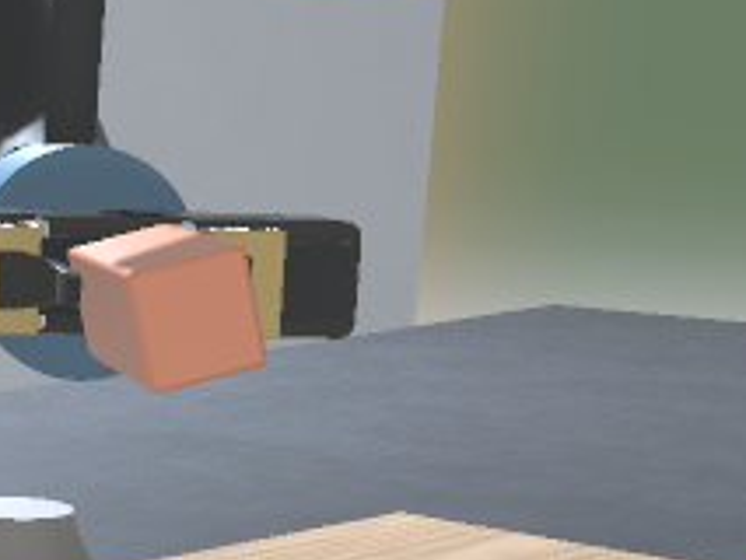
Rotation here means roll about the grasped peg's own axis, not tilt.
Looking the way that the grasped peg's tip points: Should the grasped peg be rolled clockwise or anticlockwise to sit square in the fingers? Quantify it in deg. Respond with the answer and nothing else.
anticlockwise, 15.4°
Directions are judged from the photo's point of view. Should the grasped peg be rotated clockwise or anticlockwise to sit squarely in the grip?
clockwise
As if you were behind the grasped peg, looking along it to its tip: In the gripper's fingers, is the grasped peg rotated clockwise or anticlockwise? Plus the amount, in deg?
clockwise, 15.4°
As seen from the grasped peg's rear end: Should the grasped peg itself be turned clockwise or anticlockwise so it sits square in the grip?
anticlockwise
